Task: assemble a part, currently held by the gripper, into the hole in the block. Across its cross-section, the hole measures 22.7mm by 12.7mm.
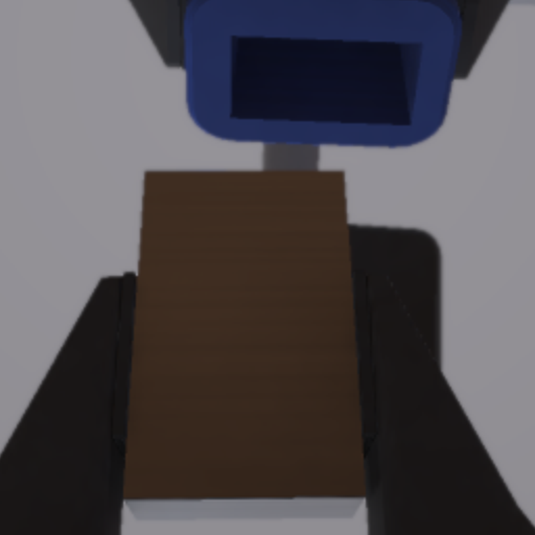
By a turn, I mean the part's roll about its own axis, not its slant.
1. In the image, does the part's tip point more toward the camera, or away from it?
Away
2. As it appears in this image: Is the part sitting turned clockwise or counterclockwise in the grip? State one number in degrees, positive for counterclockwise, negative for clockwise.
0
